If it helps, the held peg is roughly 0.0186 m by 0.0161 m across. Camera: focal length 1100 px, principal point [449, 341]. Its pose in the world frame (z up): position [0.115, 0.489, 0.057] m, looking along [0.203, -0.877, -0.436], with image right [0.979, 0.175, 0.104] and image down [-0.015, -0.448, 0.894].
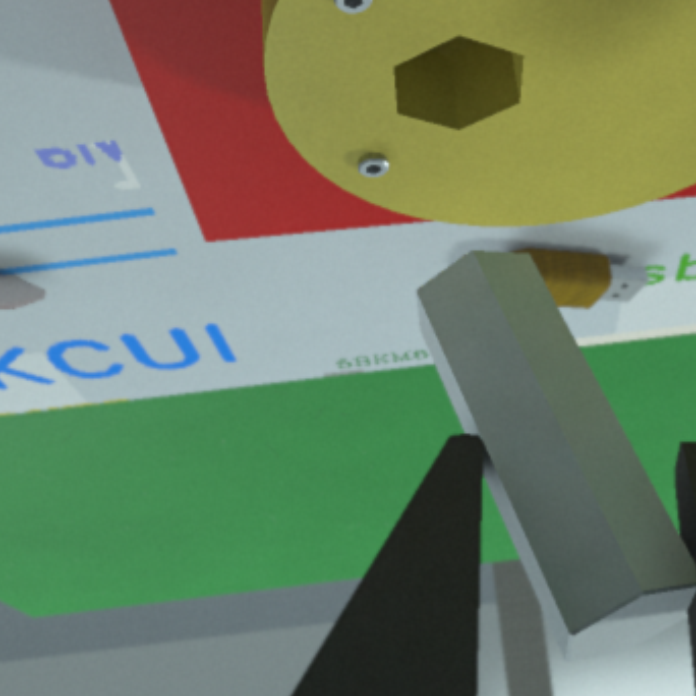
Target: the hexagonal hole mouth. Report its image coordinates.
[458, 85]
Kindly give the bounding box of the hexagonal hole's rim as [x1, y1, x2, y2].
[394, 37, 523, 128]
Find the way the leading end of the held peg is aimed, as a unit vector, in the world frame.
[-0.22, -0.19, -0.96]
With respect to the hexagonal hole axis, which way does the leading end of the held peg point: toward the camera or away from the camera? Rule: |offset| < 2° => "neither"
Away
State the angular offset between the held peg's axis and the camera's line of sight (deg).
56°
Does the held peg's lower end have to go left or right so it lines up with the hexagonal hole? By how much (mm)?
Right, 1.8 mm
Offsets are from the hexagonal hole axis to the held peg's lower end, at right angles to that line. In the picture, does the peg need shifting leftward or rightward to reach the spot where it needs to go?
It needs shifting rightward.
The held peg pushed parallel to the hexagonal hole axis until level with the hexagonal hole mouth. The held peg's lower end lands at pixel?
[454, 147]
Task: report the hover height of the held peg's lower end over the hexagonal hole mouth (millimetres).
23.8 mm
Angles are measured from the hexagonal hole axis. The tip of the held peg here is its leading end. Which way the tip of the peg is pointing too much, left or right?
It points too much to the left.
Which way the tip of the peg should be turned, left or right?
It should be turned to the right.
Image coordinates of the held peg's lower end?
[472, 290]
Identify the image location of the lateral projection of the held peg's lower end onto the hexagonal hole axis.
[479, 237]
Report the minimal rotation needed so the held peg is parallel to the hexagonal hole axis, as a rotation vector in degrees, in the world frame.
[11, -13, 0]
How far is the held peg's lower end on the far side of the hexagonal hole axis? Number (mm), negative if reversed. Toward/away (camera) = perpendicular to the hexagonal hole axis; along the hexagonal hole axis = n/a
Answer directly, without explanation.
13.8
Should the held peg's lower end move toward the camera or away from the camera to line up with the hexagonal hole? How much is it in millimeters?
Toward, 13.8 mm
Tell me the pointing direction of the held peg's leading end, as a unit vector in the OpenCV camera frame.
[-0.35, -0.77, 0.54]
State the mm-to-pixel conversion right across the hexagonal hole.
7.5
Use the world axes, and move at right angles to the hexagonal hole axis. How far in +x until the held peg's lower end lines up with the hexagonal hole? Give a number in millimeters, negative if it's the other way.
-1.9
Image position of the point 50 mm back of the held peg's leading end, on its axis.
[634, 624]
